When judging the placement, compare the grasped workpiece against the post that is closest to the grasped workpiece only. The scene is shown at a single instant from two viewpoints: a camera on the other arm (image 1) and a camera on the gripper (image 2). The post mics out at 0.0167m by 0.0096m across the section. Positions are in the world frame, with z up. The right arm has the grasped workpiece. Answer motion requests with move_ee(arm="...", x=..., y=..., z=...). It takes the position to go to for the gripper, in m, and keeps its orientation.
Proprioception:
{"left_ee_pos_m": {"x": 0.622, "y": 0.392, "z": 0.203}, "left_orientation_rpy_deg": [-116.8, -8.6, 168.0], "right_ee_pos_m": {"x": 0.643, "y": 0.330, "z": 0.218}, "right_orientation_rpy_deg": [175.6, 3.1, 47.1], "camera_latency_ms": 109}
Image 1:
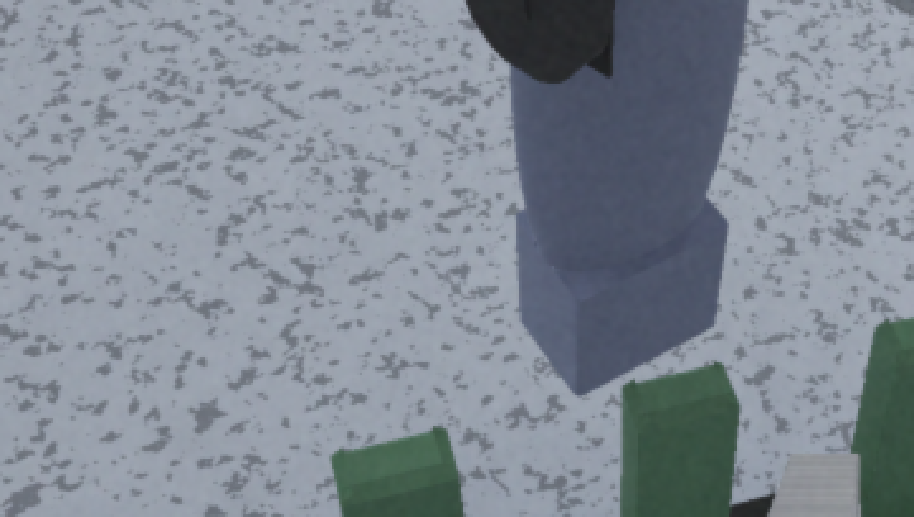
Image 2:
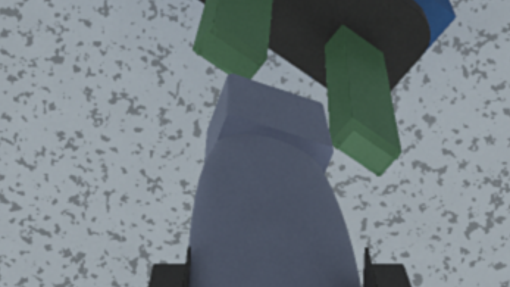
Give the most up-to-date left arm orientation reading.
[-116.8, -8.6, 168.0]
